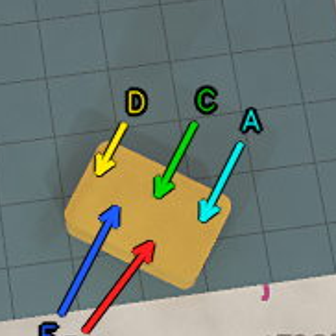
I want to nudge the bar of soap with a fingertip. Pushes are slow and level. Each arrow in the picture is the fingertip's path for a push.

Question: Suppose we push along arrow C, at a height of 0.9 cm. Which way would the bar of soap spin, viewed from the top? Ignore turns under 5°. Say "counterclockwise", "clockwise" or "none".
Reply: none
